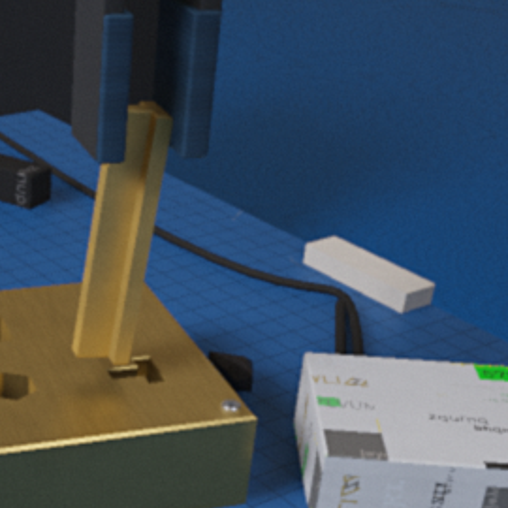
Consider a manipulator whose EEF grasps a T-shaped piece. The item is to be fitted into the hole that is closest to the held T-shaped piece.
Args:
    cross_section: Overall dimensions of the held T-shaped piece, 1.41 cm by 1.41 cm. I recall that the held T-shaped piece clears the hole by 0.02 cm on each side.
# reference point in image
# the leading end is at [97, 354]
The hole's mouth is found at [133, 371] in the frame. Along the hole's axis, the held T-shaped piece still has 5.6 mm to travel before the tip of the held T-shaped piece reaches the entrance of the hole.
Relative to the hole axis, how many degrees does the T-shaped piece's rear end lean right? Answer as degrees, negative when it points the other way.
+6
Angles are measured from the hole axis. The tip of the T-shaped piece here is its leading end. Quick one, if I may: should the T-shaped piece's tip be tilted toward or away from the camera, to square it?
Away
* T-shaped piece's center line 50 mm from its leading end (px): [125, 190]
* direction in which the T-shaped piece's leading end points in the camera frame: [-0.12, 0.88, 0.46]
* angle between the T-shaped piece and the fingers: 6°
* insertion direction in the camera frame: [-0.02, 0.87, 0.49]
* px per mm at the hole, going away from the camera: 1.7
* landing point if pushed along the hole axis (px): [96, 371]
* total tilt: 6°
